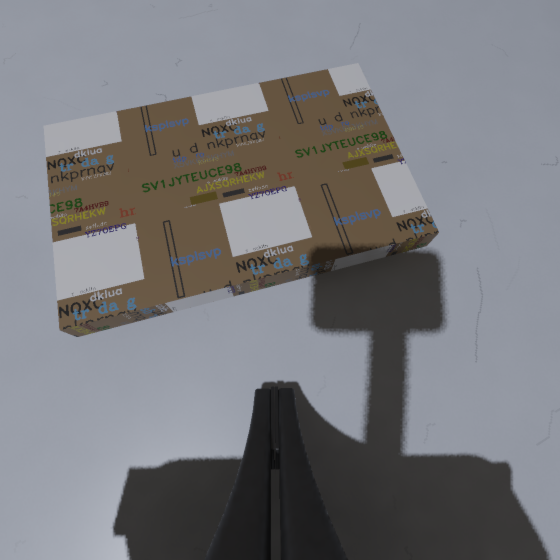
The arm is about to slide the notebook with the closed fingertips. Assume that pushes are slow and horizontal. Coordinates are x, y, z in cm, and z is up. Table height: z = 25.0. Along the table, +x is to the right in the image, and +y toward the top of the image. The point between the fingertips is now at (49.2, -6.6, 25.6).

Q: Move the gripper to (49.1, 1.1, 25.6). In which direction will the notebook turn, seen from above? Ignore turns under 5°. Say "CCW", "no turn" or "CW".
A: CCW
